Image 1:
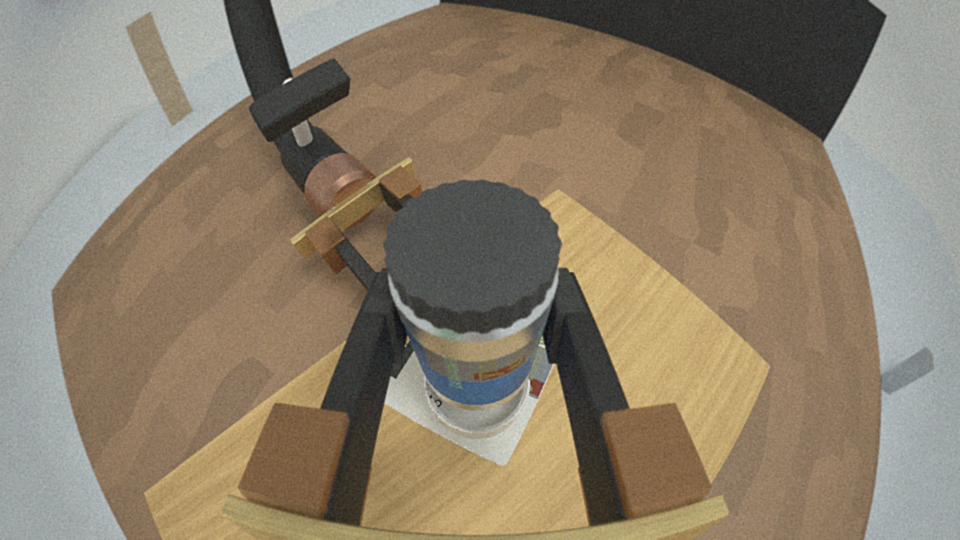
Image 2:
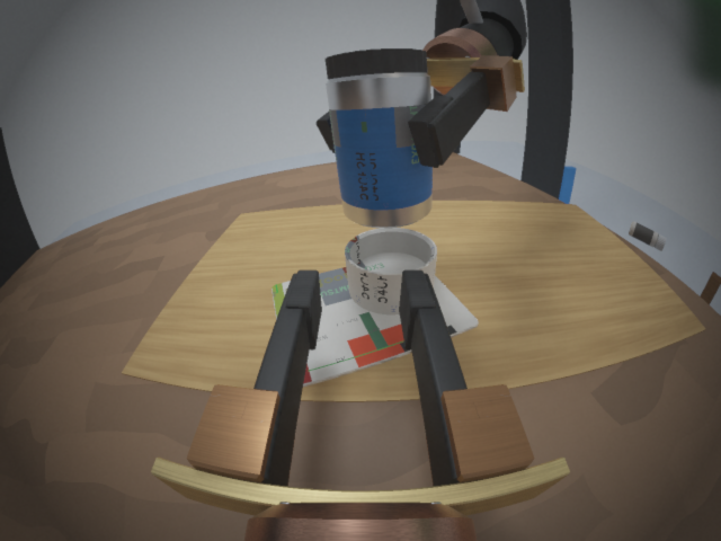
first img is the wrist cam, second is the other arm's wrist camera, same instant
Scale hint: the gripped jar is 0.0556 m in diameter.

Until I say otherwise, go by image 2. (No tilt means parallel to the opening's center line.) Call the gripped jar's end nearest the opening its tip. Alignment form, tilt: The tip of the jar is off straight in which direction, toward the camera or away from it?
The tip is off straight by 4° away from the camera.
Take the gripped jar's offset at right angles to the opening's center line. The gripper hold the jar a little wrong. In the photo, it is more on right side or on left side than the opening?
Left side
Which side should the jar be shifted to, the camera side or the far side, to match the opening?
The far side, 2.3 mm.
